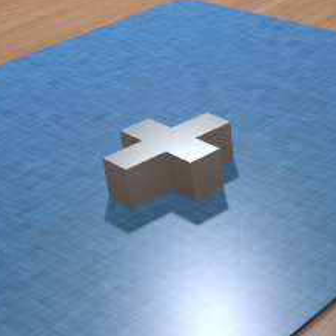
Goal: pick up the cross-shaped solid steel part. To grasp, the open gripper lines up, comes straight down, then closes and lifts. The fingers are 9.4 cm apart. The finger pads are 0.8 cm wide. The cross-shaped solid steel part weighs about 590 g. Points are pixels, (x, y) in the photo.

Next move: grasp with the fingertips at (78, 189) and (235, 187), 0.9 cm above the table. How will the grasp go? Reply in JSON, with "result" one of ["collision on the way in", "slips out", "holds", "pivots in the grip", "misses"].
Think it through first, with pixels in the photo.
Way in: clear.
The fingers overlap it by 1.8 cm from their tips.
They meet a corner or a slope.
That's too steep for friction to hold.
Answer: {"result": "slips out"}
